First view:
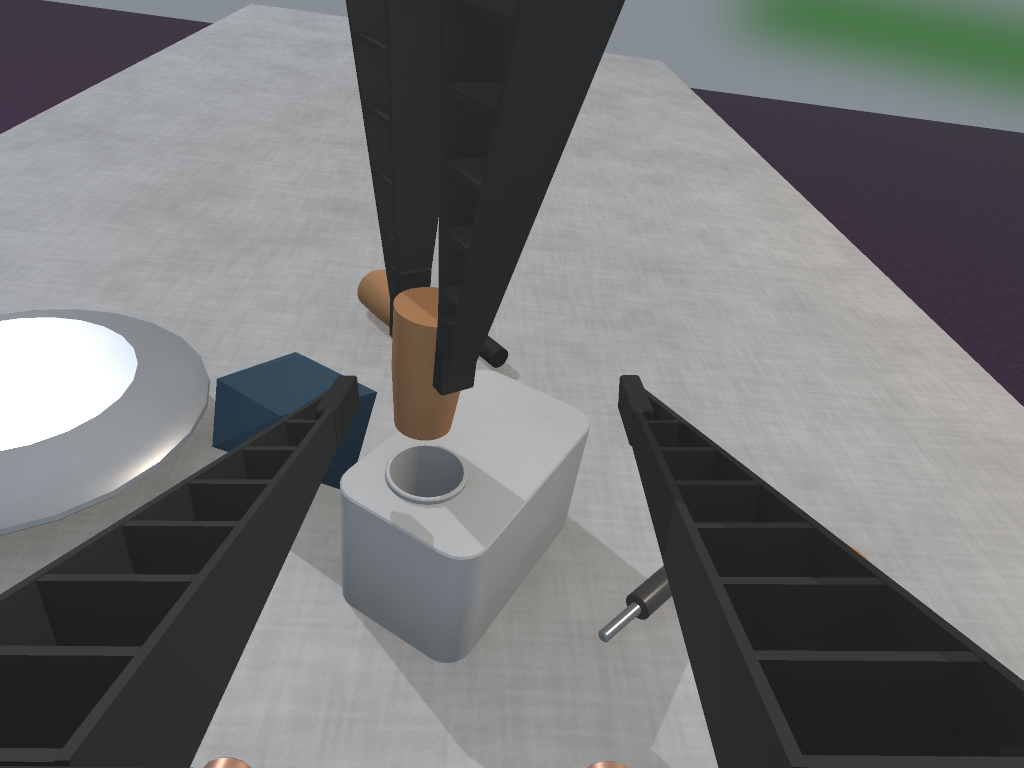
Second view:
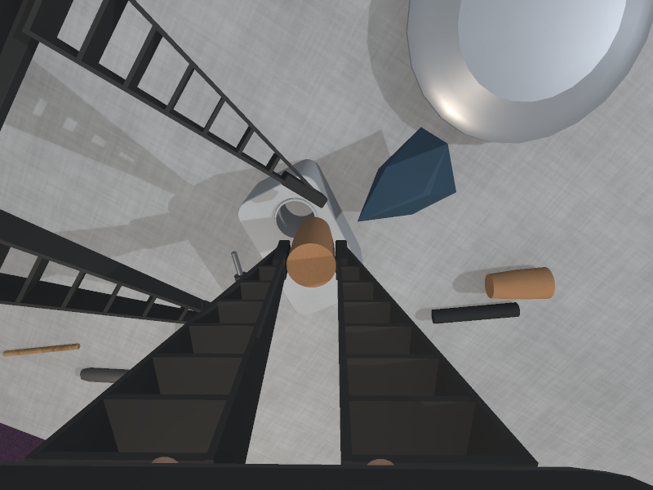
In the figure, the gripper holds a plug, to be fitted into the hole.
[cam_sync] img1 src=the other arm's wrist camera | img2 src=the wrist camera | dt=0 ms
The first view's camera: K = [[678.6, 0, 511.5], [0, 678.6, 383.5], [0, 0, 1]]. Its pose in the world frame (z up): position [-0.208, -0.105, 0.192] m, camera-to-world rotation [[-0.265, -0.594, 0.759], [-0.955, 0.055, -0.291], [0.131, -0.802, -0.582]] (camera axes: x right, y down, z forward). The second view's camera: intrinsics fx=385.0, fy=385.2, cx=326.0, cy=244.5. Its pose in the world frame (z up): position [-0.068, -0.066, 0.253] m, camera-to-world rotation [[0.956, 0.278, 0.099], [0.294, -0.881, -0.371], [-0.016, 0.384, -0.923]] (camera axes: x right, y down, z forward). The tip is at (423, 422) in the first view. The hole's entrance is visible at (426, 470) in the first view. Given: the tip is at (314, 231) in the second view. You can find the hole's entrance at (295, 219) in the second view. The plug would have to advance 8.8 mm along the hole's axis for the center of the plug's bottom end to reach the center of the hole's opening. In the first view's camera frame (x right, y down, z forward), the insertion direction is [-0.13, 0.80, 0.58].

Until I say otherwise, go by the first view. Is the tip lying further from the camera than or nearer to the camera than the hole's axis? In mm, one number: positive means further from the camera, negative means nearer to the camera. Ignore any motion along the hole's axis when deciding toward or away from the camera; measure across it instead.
11.1
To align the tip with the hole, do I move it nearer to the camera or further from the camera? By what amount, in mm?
Nearer, 11.1 mm
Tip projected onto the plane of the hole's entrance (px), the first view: (421, 444)
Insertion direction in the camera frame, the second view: [0.02, -0.38, 0.92]
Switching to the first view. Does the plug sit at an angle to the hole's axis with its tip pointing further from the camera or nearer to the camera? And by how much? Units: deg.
Nearer, 1°
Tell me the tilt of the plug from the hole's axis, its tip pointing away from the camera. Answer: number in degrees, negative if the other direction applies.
-1
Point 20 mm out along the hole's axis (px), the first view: (431, 416)
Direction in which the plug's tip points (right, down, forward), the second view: [0.01, -0.42, 0.91]
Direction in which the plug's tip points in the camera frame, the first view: [-0.16, 0.81, 0.56]
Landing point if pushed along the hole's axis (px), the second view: (315, 226)
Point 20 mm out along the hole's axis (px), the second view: (292, 232)
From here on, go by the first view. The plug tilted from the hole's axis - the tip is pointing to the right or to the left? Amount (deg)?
Left, 2°
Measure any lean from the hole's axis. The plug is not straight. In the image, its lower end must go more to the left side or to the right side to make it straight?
right
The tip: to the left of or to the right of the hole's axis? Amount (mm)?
Left, 2.2 mm
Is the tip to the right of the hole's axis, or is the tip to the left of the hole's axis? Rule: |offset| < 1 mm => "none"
Left
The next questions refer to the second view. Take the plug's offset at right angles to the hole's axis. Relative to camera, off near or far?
Far
